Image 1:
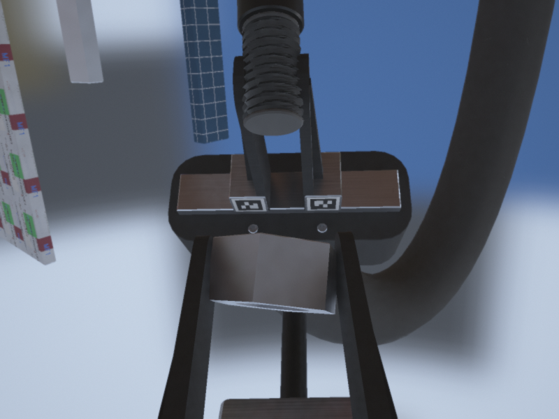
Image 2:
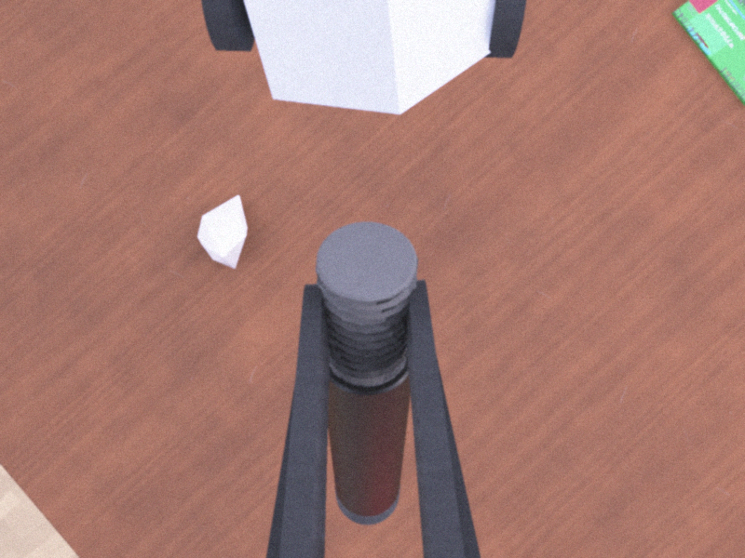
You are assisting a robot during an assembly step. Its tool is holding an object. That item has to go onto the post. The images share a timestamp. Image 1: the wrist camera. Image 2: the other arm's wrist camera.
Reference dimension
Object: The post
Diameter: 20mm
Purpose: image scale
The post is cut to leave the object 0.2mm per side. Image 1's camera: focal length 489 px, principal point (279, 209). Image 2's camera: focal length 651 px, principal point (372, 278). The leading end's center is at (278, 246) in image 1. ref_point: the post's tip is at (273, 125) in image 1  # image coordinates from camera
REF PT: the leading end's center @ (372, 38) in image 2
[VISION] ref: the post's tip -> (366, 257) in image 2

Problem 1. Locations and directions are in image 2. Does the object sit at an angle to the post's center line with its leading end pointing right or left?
Right
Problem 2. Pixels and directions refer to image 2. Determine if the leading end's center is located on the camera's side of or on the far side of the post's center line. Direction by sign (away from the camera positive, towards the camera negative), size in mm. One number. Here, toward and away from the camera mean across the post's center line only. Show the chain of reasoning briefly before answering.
Image 2: leading end at (372, 38), post at (366, 257)
Image 1: leading end at (278, 246), post at (273, 125)
Let g be the gap along the axis, d the offset away from image 2's camera, and s the offset to the right in image 2
s ≈ 1.0 mm
In image 2 it looks 32.5 mm out along the axis: 0.62 g + 0.79 d - 0.01 s = 32.5
In image 1 it looks 33.7 mm out along the axis: 0.92 g - 0.39 d - 0.02 s = 33.7
Solving: g = 40.6 mm, d = 9.3 mm
Answer: +9.3
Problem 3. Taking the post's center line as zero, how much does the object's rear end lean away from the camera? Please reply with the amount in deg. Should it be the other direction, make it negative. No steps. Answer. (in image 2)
+1
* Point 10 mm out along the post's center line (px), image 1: (274, 154)
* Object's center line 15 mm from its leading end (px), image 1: (272, 299)
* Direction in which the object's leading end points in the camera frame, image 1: [0.10, -0.97, 0.24]
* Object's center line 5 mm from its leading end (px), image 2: (368, 7)
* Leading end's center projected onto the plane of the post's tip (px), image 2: (371, 220)
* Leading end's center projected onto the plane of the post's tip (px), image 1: (274, 112)
